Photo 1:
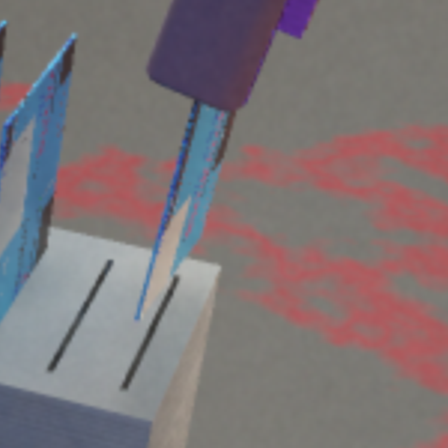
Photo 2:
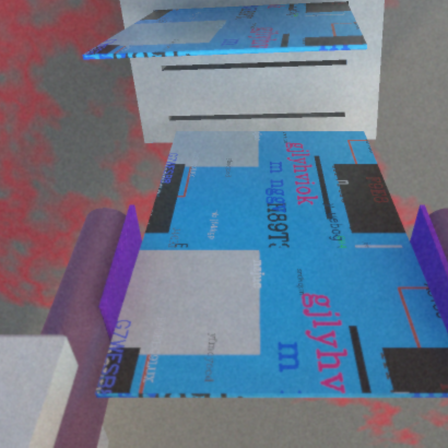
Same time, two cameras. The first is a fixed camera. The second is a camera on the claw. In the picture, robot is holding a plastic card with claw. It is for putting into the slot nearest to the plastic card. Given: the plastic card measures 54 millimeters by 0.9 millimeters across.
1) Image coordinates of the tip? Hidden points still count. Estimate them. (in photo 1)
[169, 276]
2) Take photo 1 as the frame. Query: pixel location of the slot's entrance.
[152, 329]
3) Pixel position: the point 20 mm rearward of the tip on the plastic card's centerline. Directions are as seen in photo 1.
[192, 191]
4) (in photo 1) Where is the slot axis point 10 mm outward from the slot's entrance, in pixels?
[159, 289]
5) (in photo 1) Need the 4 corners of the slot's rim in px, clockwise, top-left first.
[174, 276], [180, 277], [127, 388], [120, 387]
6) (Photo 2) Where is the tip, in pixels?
[270, 132]
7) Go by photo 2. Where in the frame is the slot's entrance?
[255, 116]
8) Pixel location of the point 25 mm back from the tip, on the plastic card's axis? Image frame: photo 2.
[272, 176]
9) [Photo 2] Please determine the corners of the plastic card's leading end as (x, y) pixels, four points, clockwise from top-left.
[181, 130], [358, 130], [358, 133], [181, 133]
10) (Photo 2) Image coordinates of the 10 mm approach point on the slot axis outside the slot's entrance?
[252, 128]
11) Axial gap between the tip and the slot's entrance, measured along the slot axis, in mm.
11 mm
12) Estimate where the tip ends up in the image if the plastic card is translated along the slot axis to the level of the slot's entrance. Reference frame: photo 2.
[272, 118]
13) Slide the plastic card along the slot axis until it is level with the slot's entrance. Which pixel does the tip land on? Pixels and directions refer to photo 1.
[161, 319]
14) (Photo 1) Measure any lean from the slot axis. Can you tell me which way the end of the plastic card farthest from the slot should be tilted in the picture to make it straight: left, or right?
Left
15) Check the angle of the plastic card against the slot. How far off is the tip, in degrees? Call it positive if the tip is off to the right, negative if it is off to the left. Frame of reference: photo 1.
-5°
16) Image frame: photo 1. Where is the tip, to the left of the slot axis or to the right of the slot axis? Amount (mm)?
2 mm right
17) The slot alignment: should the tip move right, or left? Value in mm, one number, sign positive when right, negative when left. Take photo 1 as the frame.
-2
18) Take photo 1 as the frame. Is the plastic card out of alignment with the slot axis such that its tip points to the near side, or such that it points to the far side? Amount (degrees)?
4 degrees to the near side
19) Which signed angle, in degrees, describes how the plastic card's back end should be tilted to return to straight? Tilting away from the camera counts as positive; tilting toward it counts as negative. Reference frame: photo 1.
-4°
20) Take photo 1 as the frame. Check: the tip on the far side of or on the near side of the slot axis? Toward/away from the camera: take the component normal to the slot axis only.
far side
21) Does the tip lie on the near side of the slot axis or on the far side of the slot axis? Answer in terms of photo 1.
far side
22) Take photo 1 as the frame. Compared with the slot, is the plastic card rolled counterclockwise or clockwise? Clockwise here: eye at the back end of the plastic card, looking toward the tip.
clockwise
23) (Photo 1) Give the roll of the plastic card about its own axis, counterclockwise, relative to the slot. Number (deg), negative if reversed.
-3
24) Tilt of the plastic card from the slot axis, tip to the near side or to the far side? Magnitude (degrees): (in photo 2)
3 degrees to the near side
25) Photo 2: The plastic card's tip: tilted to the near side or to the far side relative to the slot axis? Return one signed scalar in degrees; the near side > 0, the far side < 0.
3
